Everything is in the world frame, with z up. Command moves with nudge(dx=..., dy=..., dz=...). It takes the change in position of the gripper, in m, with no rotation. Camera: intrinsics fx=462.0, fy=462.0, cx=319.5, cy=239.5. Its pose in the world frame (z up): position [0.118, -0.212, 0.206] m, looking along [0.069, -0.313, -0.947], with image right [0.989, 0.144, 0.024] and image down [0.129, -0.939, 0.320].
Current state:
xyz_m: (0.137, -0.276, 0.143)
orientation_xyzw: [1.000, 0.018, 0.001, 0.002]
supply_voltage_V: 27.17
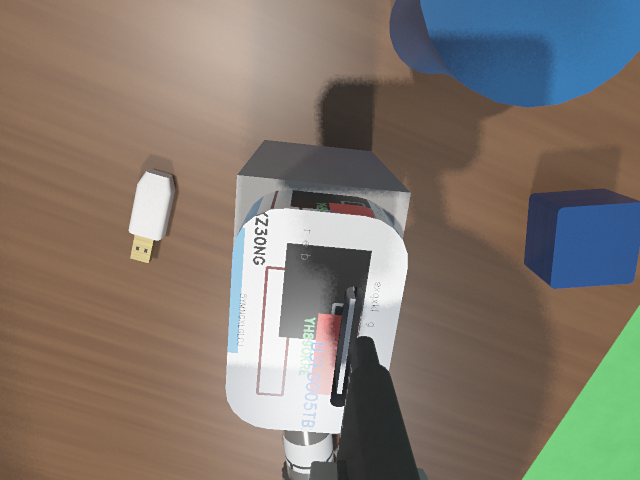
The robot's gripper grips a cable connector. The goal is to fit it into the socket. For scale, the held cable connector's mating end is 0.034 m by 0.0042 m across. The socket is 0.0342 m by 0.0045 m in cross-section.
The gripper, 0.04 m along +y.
nudge(dx=0.000, dy=0.040, dz=0.000)
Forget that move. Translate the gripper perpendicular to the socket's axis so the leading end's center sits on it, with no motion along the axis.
nudge(dx=-0.001, dy=0.002, dz=0.000)
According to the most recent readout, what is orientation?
[1.000, 0.018, 0.001, 0.002]
